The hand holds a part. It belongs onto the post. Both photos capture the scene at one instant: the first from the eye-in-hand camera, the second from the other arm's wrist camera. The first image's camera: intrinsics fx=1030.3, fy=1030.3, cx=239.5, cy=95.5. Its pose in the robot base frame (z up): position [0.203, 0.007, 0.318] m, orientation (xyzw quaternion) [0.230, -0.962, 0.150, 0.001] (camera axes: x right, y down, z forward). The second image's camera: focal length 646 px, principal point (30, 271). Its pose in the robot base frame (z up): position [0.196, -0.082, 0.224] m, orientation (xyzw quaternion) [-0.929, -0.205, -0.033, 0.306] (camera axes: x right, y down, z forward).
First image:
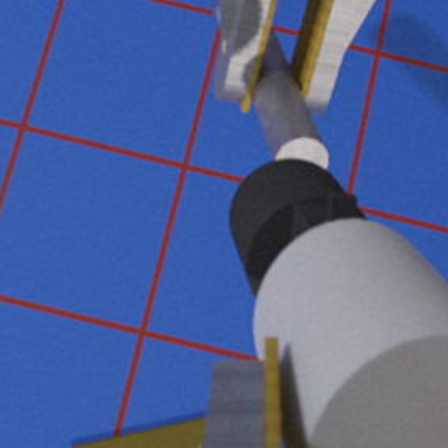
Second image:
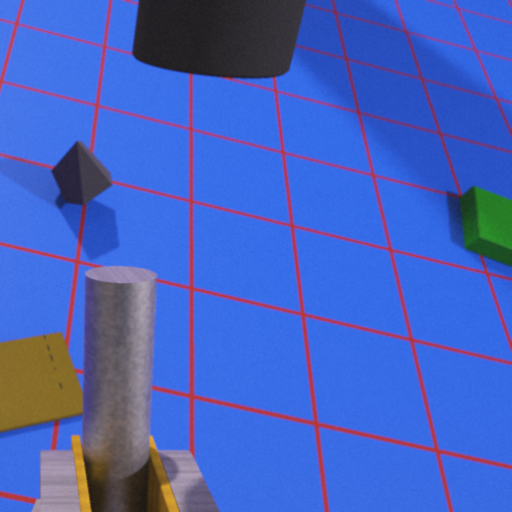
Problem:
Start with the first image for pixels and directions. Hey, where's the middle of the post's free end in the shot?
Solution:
(301, 162)
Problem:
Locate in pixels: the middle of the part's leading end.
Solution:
(288, 215)
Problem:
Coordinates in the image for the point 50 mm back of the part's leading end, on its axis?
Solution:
(392, 402)
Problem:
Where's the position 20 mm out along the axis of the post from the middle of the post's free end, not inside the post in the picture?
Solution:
(329, 235)
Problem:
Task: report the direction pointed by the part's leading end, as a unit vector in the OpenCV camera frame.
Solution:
[-0.13, -0.20, 0.97]
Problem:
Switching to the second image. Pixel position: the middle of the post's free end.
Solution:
(120, 274)
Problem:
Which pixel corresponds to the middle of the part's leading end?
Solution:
(208, 63)
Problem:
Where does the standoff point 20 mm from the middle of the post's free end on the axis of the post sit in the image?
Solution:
(126, 98)
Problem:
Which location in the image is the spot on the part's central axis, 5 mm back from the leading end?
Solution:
(217, 11)
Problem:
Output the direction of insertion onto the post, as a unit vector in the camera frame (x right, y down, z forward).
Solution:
[0.00, 0.97, 0.23]
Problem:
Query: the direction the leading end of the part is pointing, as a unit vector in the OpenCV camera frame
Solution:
[-0.06, 0.88, 0.47]
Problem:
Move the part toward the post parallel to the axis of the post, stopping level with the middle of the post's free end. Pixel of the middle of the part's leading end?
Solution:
(195, 283)
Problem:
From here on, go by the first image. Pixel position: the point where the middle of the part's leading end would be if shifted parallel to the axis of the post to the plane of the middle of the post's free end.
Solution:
(260, 130)
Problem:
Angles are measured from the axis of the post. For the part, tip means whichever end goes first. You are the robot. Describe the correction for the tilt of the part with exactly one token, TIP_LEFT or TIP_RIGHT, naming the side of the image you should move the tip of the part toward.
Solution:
TIP_RIGHT
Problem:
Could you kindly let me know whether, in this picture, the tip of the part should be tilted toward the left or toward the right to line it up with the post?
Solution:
The tip should be tilted toward the right.
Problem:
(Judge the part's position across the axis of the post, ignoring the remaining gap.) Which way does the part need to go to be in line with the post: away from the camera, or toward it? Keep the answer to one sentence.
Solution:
It needs to go away from the camera.
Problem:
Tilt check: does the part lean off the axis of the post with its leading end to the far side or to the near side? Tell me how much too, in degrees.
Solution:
far side, 14°
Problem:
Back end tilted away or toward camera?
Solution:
toward
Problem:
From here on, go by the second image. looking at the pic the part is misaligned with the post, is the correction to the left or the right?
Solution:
to the left
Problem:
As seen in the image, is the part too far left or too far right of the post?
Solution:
Too far right
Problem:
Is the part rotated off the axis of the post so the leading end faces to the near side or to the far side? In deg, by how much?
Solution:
far side, 13°
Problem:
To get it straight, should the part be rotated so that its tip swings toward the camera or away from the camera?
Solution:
Toward the camera
